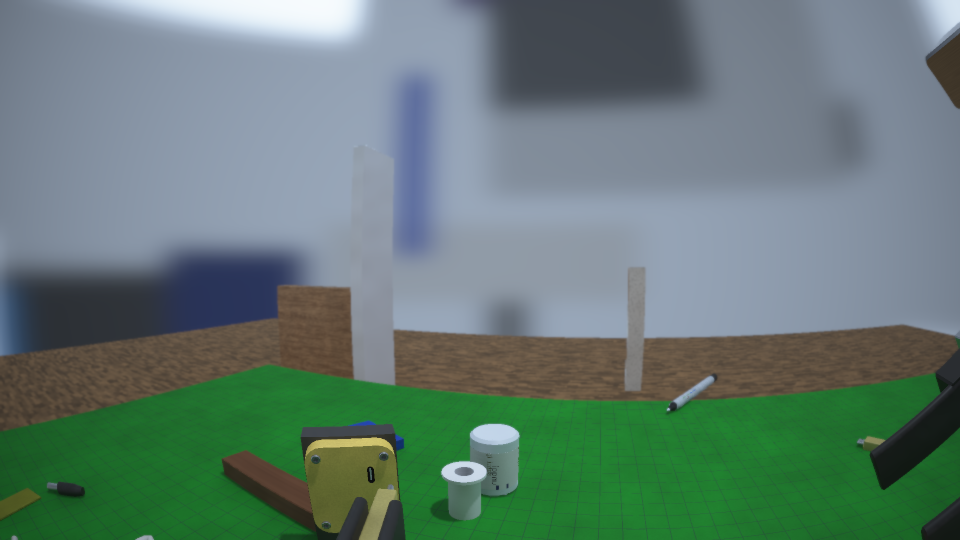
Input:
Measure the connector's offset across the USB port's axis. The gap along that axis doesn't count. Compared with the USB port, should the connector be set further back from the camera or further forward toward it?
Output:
Further forward

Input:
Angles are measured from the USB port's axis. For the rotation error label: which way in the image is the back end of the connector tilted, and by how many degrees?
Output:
Left, 17°

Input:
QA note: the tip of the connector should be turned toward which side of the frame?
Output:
Left

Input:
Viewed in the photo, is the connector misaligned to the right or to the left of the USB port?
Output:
Right

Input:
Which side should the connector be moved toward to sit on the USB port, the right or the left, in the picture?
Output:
left

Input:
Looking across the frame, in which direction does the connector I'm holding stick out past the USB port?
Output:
To the right.
